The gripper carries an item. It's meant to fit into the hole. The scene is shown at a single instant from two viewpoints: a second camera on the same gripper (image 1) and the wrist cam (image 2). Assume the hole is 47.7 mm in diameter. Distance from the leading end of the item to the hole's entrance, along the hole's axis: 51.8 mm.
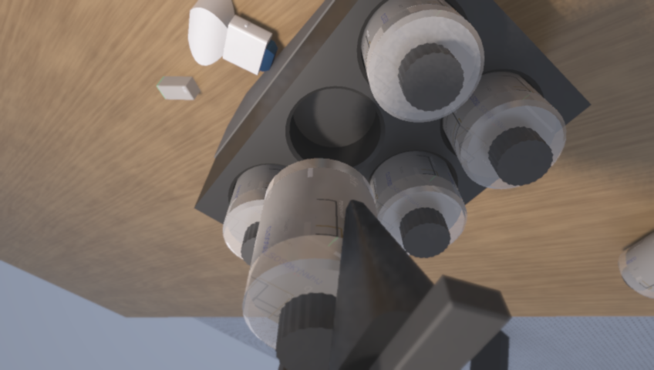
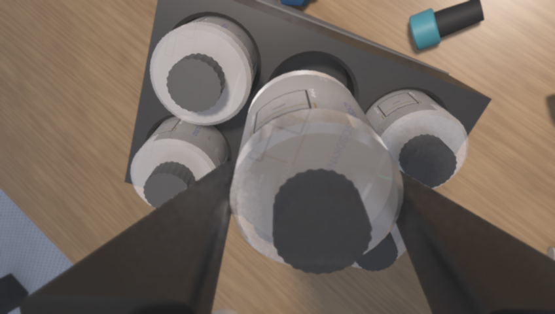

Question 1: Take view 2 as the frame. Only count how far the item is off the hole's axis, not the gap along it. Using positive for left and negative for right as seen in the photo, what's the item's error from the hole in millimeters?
+6 mm
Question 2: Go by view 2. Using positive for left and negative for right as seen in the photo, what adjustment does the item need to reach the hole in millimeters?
-6 mm
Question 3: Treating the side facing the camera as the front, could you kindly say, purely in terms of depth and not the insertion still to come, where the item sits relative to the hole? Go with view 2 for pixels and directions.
In front of it
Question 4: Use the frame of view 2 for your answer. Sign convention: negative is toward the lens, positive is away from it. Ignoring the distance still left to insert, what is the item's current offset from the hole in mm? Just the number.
-7
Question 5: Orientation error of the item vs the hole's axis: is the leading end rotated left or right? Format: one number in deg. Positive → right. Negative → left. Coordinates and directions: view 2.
-1
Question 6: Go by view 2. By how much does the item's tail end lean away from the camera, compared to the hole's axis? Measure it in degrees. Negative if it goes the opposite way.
0
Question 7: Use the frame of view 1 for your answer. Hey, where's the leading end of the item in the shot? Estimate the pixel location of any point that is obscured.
[319, 202]
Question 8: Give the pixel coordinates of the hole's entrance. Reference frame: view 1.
[335, 133]
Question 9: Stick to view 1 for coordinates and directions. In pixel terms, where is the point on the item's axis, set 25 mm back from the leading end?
[318, 242]
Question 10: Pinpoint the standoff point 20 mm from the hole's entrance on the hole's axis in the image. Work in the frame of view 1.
[335, 153]
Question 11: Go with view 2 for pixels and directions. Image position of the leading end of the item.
[302, 125]
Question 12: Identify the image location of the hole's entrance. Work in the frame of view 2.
[311, 99]
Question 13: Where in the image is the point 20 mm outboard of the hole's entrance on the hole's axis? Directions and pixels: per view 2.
[314, 111]
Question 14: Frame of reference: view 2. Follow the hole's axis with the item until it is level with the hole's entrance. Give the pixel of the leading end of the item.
[297, 90]
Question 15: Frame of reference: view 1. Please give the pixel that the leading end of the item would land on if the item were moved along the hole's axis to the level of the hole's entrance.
[321, 143]
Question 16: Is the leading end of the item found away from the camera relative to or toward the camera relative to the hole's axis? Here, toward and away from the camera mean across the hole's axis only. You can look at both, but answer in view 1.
away
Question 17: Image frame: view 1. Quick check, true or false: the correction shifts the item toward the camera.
True
